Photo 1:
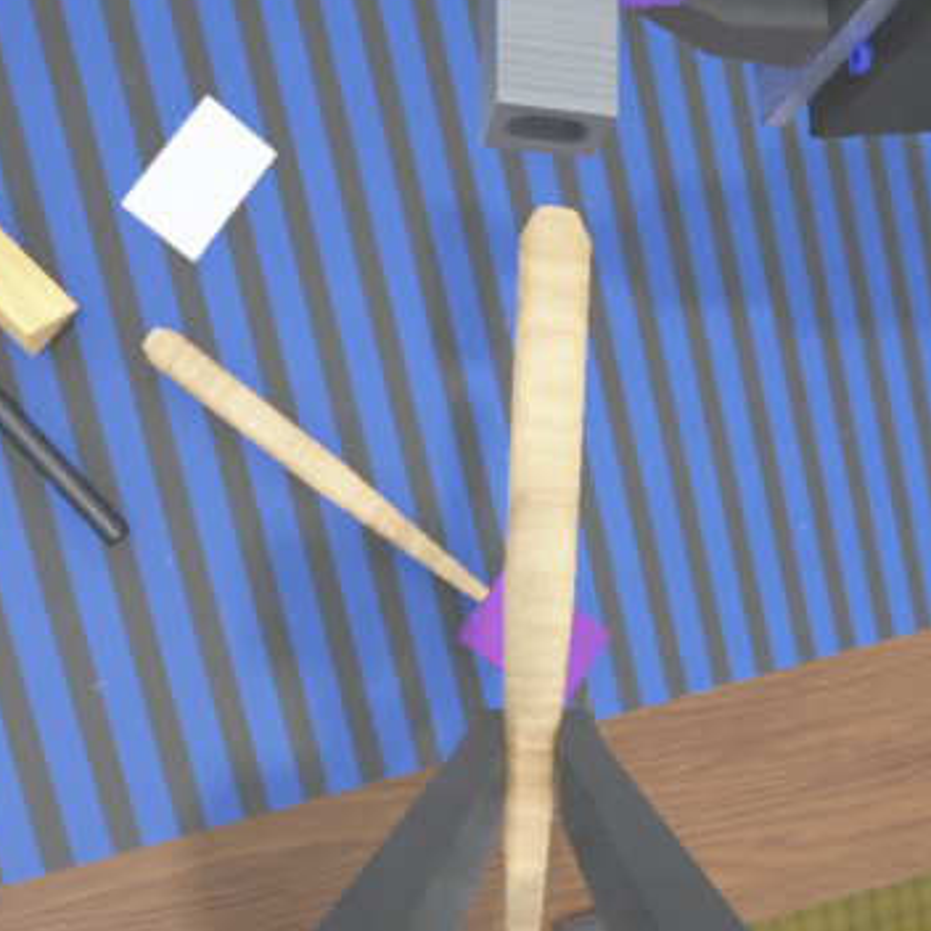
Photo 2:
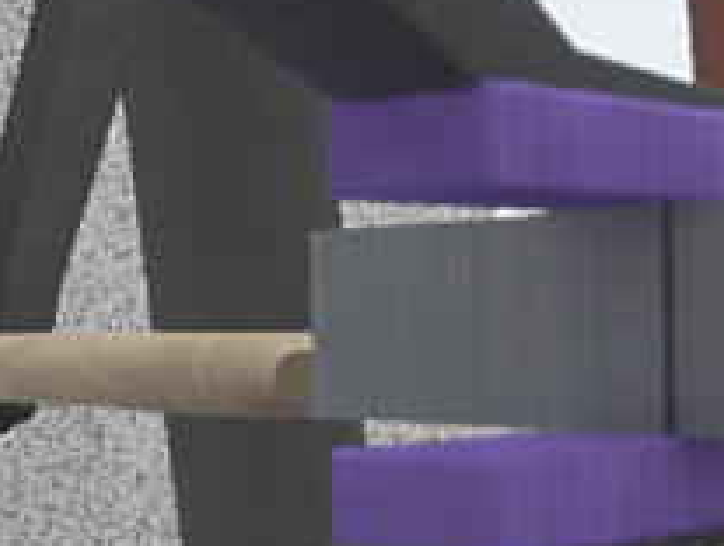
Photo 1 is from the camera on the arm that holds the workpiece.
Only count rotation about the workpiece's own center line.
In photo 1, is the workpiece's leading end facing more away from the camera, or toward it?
Away

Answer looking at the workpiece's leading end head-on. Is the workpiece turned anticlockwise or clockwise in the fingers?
Anticlockwise

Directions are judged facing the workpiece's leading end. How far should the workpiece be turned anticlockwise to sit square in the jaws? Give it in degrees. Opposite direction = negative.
-13.5

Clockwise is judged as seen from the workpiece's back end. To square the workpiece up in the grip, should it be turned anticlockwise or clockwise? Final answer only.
Anticlockwise

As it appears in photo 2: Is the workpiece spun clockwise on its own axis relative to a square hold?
No
